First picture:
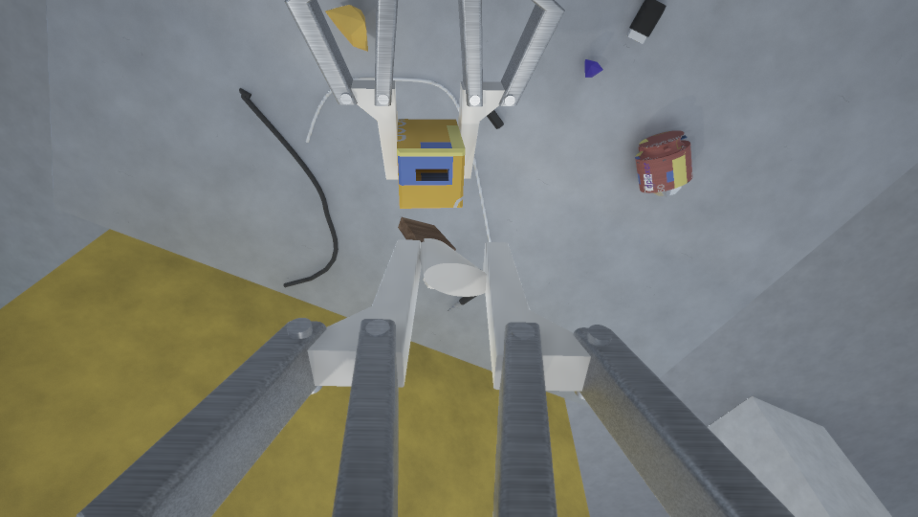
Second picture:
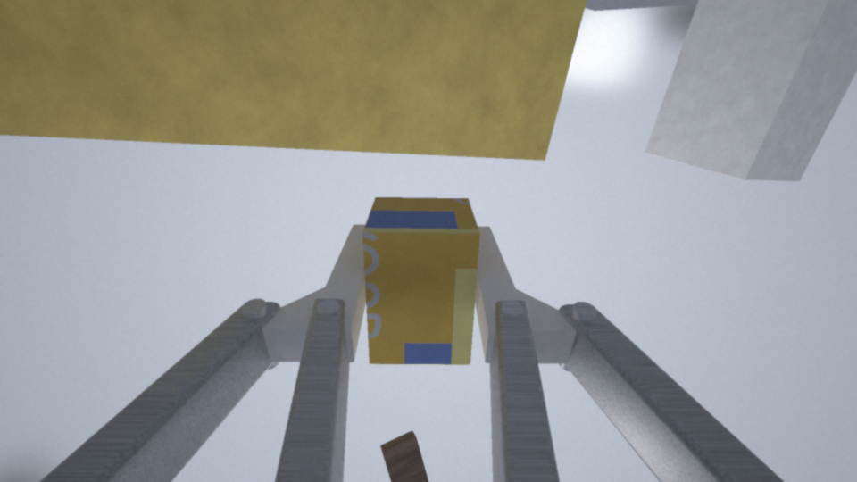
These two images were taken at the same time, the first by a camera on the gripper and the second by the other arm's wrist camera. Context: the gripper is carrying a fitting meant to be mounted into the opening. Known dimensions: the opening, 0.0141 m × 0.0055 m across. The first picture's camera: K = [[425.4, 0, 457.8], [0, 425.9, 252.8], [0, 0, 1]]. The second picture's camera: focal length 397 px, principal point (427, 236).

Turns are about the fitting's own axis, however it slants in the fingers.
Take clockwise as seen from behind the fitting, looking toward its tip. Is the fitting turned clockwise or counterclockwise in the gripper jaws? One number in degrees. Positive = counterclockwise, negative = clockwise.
-19.5

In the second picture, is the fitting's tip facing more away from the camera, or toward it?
Toward

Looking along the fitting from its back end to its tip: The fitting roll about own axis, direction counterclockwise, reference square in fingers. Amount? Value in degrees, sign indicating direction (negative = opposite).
-19.5

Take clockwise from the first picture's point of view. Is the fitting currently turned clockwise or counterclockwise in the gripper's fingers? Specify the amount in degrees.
Clockwise, 19.5°

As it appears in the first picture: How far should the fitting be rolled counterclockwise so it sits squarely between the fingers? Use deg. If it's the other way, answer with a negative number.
19.5
